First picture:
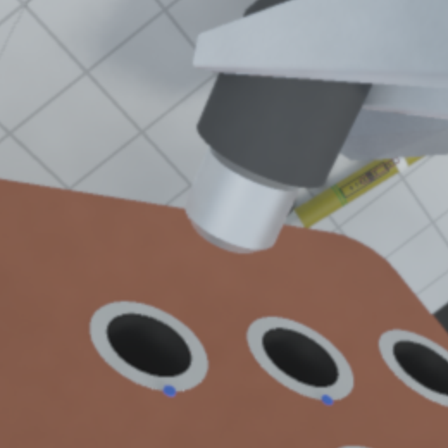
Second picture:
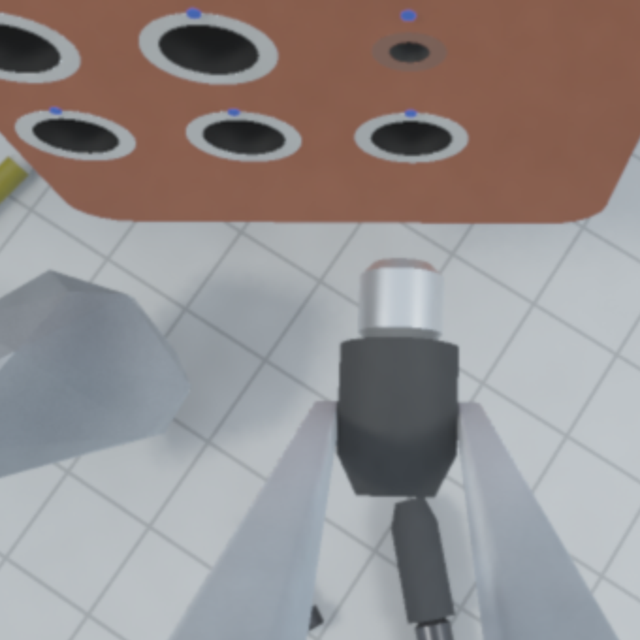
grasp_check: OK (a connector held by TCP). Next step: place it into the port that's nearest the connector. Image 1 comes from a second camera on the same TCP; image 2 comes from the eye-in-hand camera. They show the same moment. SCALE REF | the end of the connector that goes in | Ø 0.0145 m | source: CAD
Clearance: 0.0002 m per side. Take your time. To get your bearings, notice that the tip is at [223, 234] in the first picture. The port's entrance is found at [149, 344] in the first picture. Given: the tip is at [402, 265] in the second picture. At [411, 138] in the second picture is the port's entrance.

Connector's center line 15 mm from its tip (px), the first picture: [263, 145]
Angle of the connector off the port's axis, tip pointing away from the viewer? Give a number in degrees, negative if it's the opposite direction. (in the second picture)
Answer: -4.7
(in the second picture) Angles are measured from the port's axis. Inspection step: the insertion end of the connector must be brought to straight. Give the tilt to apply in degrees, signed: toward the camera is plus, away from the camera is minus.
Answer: -4.7°
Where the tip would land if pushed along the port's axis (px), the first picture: [162, 358]
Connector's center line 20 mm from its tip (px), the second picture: [398, 381]
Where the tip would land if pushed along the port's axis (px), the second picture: [403, 131]
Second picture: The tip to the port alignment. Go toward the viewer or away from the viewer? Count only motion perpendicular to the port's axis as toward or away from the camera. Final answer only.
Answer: Away
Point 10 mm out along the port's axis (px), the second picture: [411, 191]
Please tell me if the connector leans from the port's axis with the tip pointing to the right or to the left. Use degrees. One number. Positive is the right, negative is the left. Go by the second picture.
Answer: 1.1
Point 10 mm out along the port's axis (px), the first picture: [172, 295]
